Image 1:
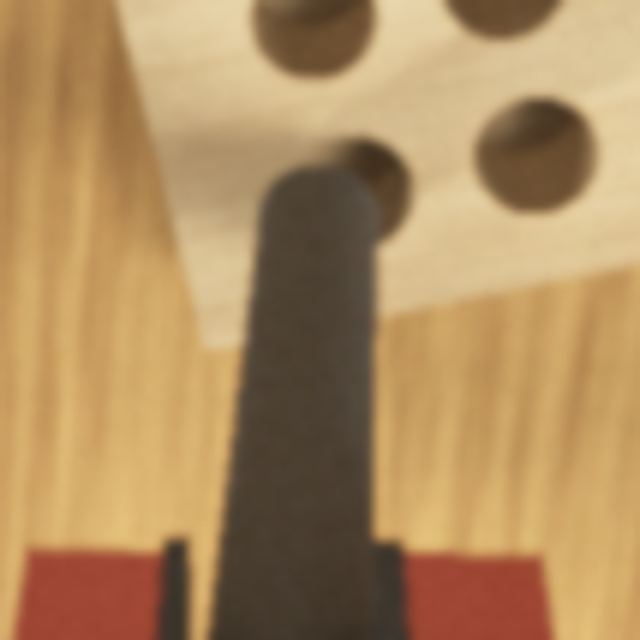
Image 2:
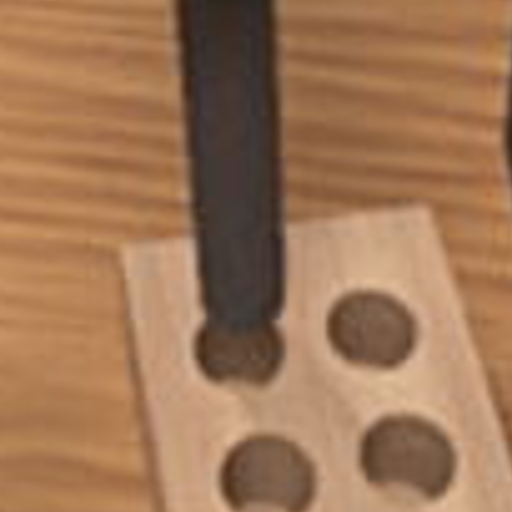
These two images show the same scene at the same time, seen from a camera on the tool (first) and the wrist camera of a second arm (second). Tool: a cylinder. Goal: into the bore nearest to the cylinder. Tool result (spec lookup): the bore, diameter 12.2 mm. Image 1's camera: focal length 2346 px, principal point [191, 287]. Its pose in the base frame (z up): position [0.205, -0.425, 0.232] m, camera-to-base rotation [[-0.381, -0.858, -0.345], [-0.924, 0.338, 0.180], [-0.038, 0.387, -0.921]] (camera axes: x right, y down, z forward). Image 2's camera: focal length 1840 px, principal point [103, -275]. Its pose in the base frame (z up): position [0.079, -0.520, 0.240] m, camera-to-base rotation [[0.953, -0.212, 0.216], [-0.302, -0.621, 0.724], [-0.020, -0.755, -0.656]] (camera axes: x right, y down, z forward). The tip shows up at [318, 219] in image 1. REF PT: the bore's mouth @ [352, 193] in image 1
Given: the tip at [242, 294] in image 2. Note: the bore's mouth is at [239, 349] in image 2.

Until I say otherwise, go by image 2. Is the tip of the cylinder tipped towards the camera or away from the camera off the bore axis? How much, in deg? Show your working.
If it were straight, the cylinder would be seen about 32° from end-on
It's seen about 34° from end-on
Its rear end leans 34 - 32 = 2° away from the camera, so its tip points towards the camera
So: 2° towards

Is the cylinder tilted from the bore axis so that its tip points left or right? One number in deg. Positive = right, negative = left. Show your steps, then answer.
Tip at [242, 294]
50 mm back along its center line: [226, 28]
If it were straight, that would be at [256, 43]
The difference has a component of 30.2 px left
At about 8.98 px/mm, that's 30.2 / 8.98 = 3.4 mm
Its rear end leans asin(3.4 / 50) = 4° that way, so its tip points right
So: 4

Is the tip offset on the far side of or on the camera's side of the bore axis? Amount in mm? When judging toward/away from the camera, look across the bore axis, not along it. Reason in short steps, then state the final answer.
Image 2: tip at [242, 294], bore at [239, 349]
Image 1: tip at [318, 219], bore at [352, 193]
Let g be the gap along the axis, d the offset away from image 2's camera, and s the offset to the right in image 2
s ≈ 0.1 mm
In image 2 it looks 6.7 mm out along the axis: 0.51 g + 0.86 d = 6.7
In image 1 it looks -3.3 mm across the axis (right is positive): -0.99 d + 0.11 s = -3.3
Solving: g = 7.5 mm, d = 3.3 mm
So: 3.3 mm to the far side
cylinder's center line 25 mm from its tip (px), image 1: [309, 346]
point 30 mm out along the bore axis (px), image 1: [361, 319]
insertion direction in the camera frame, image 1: [0.04, -0.39, 0.92]
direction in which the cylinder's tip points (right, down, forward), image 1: [0.08, -0.45, 0.89]
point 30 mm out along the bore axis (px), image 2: [246, 213]
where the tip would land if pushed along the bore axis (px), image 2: [240, 325]
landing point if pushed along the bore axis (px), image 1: [317, 192]

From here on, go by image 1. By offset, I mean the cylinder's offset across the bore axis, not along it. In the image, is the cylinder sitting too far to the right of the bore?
No

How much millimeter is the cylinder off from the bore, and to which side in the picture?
3.4 mm to the left
